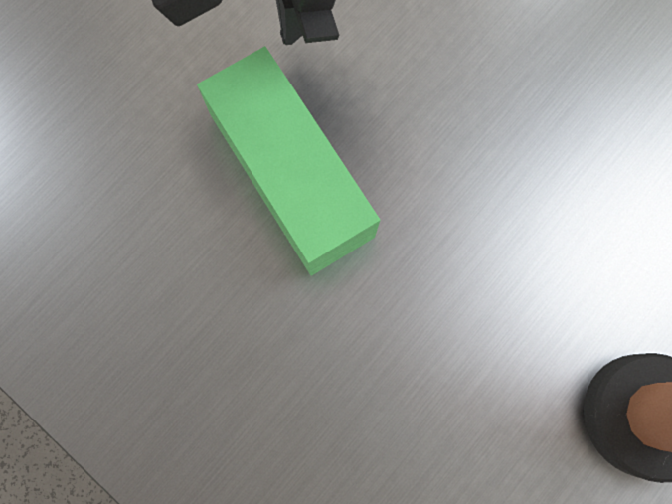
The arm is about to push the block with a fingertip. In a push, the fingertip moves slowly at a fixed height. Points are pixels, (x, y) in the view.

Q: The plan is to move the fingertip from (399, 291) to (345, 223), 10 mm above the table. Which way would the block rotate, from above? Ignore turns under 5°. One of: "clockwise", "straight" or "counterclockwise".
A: straight
